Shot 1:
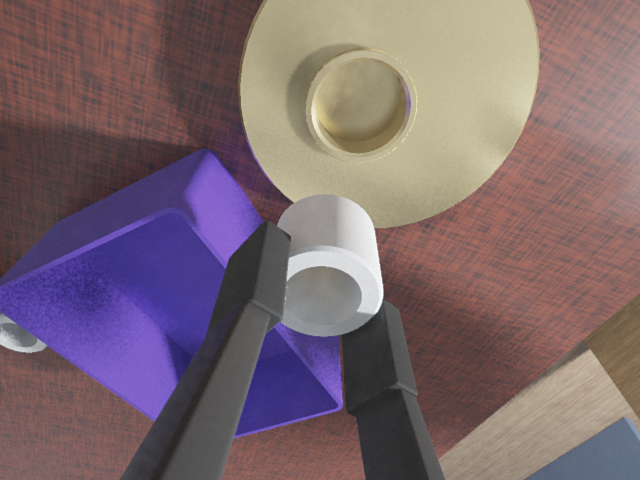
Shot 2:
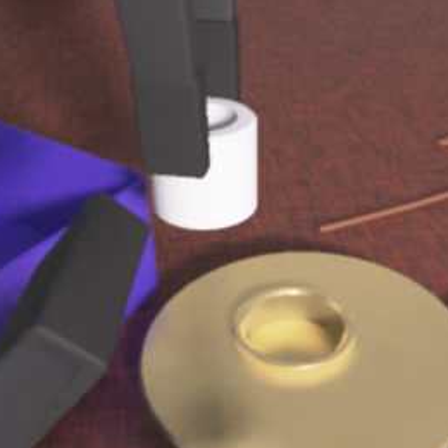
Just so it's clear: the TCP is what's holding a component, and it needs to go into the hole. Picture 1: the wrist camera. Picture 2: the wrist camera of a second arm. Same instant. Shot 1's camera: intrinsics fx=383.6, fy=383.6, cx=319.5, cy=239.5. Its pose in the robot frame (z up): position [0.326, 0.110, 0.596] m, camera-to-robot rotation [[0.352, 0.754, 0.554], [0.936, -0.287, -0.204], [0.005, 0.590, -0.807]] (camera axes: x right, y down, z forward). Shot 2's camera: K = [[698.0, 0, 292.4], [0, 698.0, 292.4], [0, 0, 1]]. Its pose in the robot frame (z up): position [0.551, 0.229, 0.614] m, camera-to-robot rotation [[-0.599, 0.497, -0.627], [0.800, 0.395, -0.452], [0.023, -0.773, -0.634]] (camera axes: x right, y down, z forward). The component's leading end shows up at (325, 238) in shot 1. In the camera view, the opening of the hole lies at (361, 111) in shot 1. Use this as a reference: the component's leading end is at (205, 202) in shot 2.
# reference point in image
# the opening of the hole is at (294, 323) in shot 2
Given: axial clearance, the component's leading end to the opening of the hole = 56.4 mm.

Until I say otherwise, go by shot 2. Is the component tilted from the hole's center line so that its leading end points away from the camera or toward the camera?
toward
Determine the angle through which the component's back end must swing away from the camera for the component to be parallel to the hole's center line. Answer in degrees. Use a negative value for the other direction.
-3
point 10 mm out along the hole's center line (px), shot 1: (363, 119)
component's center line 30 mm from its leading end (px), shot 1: (322, 295)
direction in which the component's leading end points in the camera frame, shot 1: [0.04, -0.56, 0.83]
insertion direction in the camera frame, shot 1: [0.00, -0.59, 0.81]
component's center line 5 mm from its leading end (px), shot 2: (205, 189)
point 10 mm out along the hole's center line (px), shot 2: (294, 304)
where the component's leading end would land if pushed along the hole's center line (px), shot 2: (213, 324)
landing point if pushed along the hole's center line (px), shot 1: (323, 169)
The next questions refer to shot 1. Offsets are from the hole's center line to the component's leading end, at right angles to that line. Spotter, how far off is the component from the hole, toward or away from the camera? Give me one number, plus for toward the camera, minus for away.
-24.6 mm
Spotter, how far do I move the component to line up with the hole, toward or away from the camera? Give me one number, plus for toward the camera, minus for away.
+24.6 mm
